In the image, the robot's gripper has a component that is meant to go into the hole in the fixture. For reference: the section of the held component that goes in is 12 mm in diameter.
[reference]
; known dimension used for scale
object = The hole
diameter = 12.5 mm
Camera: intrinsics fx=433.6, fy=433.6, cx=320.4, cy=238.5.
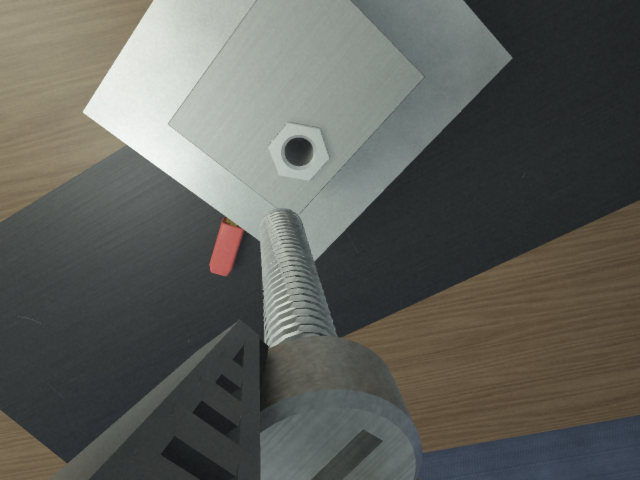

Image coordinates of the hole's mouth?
(299, 152)

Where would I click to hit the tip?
(281, 227)

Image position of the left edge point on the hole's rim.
(284, 151)

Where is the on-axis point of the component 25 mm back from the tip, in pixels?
(288, 266)

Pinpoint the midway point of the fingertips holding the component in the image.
(310, 409)

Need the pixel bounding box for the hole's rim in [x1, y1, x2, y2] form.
[284, 138, 313, 167]

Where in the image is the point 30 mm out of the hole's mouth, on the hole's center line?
(298, 174)

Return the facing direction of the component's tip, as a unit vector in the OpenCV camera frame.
[-0.14, -0.37, 0.92]

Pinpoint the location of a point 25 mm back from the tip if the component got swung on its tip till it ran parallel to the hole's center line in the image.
(277, 273)

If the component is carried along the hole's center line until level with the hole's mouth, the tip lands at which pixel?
(288, 157)

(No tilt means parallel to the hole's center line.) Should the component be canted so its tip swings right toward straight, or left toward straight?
Right

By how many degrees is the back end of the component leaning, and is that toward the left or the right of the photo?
5°, toward the right.

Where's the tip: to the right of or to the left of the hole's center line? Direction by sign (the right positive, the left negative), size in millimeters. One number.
-4

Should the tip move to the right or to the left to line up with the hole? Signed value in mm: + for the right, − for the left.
+4

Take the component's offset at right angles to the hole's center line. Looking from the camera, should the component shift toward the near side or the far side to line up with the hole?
Near side

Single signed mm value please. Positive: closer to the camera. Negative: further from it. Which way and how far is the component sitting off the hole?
-3

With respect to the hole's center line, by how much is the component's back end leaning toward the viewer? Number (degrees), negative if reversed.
+4

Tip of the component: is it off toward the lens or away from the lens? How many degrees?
Away from the lens, 4°

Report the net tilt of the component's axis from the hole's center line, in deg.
7°
